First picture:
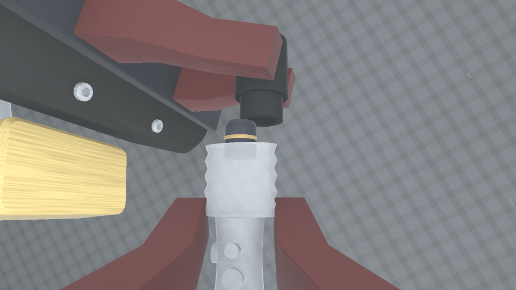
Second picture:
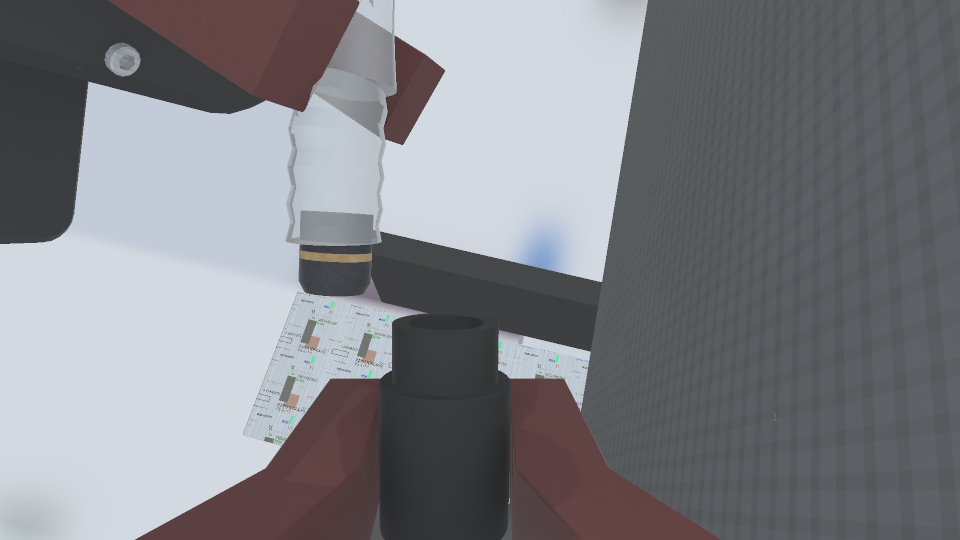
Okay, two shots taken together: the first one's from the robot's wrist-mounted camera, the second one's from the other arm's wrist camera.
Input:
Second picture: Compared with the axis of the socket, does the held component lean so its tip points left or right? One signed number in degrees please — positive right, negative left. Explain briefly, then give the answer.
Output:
Tip at (334, 291)
20 mm back along its center line: (341, 105)
If it were straight, that would be at (332, 105)
The difference has a component of 9.6 px right
At about 9.67 px/mm, that's 9.6 / 9.67 = 1.0 mm
Its tail end leans asin(1.0 / 20) = 3° that way, so its tip points left
Answer: -3
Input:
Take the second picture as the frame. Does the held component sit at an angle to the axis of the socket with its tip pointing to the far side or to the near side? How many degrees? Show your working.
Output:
Tip at (334, 291)
20 mm back along its center line: (341, 105)
If it were straight, that would be at (332, 105)
The difference has a component of 0.5 px to the near side
At about 2.0 px/mm, that's 0.5 / 2.0 = 0.2 mm
Its tail end leans asin(0.2 / 20) = 1° that way, so its tip points to the far side
Answer: Far side, 1 degree
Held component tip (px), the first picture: (240, 122)
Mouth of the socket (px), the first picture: (261, 121)
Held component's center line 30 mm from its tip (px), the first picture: (239, 252)
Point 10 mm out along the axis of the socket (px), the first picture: (260, 156)
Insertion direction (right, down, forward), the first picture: [0.01, -0.98, 0.21]
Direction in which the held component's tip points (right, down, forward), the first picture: [0.00, -0.99, 0.16]
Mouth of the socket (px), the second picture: (445, 322)
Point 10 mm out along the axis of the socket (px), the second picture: (446, 234)
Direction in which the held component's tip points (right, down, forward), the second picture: [-0.06, 0.99, 0.10]
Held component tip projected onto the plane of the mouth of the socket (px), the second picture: (335, 323)
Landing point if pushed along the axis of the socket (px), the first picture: (241, 108)
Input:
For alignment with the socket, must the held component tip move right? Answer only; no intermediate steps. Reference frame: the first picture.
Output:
Yes
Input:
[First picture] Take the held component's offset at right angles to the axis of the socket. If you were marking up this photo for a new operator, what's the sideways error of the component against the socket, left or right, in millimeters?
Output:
Left, 5.3 mm
